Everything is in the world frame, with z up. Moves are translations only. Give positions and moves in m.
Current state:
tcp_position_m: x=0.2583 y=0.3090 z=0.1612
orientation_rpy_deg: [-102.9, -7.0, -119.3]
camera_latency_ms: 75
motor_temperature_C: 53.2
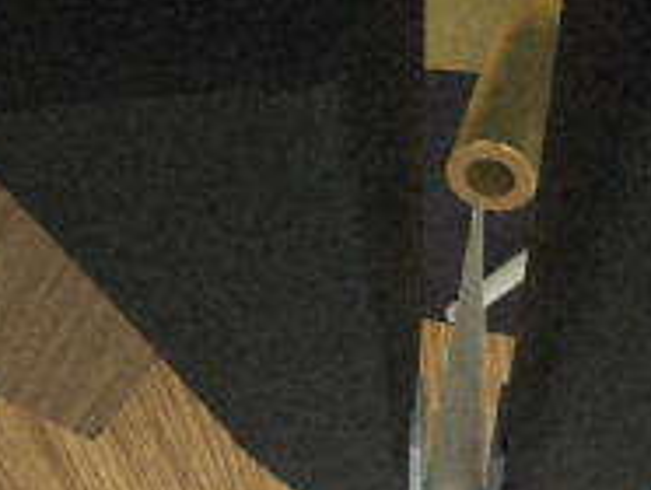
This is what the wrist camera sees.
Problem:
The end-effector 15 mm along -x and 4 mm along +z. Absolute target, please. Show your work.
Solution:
Now at x=0.2583 y=0.3090 z=0.1612
Move by x=-0.0150 y=0.0000 z=0.0040
x: 0.2583 - 0.0150 = 0.2433
y: 0.3090 + 0.0000 = 0.3090
z: 0.1612 + 0.0040 = 0.1652
Answer: x=0.2433 y=0.3090 z=0.1652
